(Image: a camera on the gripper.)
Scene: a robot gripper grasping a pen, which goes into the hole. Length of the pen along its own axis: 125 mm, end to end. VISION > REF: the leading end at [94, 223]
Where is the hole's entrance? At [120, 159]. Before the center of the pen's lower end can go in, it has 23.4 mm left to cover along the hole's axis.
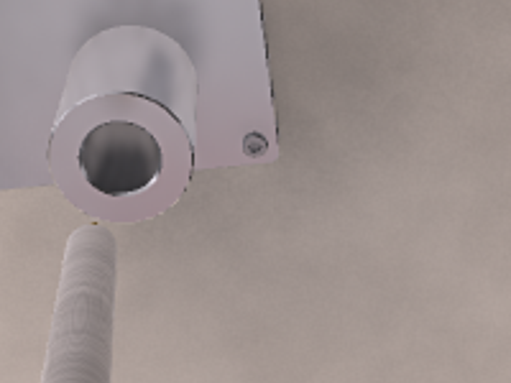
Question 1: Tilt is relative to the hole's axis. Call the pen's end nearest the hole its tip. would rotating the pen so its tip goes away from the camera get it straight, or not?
no
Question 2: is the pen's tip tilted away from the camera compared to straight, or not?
yes
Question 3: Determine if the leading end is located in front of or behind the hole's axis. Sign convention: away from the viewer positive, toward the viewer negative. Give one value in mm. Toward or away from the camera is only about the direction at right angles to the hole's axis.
1
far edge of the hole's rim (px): [114, 193]
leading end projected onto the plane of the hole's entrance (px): [106, 159]
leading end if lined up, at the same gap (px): [109, 223]
